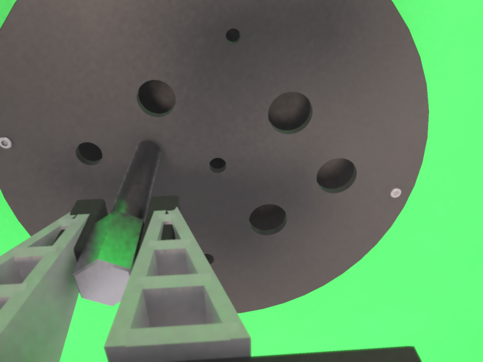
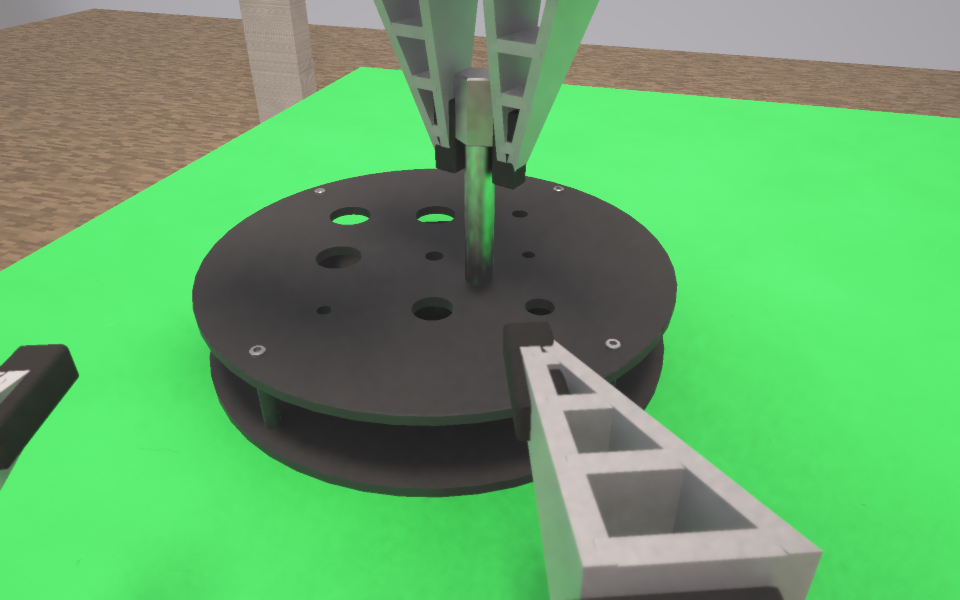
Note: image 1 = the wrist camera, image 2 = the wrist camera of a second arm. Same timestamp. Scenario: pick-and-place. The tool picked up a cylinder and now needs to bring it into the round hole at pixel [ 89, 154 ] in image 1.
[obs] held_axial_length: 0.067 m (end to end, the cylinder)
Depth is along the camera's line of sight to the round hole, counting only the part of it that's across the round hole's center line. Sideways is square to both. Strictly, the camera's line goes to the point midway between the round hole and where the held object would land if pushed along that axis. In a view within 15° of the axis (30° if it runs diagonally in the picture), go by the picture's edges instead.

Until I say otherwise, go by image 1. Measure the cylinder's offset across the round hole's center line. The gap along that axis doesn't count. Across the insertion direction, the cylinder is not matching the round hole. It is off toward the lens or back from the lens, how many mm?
Toward the lens, 13.1 mm.
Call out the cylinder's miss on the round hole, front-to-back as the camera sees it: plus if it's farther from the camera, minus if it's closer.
-13.1 mm
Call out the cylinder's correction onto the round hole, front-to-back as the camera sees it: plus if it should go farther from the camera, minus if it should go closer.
+13.1 mm
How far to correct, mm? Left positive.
18.8 mm
